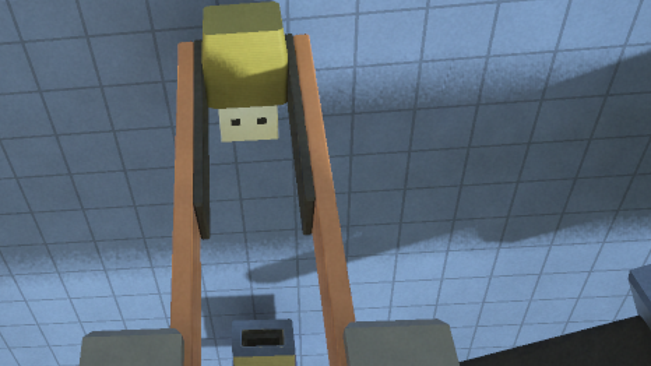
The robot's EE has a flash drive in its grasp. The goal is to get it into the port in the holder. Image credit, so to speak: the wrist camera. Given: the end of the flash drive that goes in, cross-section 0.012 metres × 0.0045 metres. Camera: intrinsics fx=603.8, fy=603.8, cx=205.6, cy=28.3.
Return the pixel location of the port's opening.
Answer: (262, 337)
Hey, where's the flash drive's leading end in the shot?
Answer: (249, 133)
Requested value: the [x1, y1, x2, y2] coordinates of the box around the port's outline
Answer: [241, 328, 284, 346]
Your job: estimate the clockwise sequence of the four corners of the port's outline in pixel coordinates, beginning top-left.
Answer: (241, 330), (283, 328), (284, 345), (242, 346)
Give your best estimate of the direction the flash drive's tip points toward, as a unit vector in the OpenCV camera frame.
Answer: [0.09, 0.81, 0.58]
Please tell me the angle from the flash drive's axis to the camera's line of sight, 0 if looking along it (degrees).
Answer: 44°
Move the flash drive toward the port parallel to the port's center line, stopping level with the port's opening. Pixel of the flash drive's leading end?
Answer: (262, 337)
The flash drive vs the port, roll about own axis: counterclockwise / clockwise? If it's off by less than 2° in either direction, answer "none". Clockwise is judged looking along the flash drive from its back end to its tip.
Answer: none
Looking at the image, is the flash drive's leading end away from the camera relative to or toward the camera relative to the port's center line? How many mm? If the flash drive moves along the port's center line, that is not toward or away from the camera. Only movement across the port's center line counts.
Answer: 0 mm
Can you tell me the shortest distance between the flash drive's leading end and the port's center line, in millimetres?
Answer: 0 mm
